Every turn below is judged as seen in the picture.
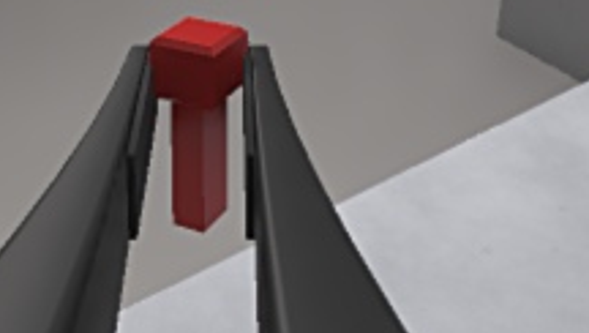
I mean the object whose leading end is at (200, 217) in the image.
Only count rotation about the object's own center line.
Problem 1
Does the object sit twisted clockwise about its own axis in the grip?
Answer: Yes
